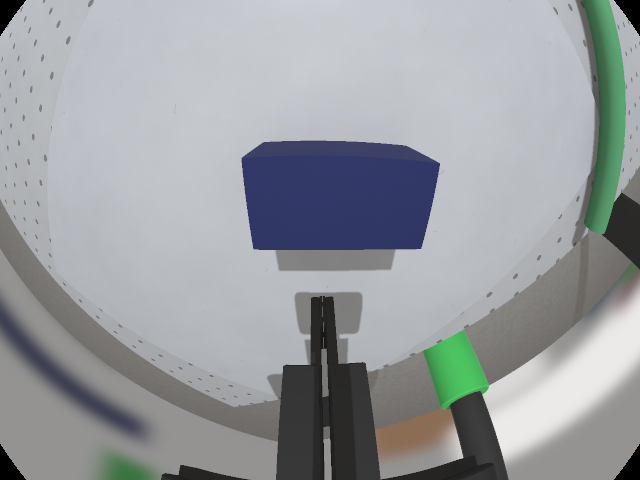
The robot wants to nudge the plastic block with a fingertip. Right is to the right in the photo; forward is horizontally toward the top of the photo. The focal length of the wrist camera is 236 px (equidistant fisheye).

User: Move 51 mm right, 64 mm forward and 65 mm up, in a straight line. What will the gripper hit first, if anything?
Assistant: Nothing

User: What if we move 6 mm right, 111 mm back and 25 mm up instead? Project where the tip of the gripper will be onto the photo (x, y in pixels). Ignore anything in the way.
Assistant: [329, 409]

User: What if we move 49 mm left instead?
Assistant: [240, 307]
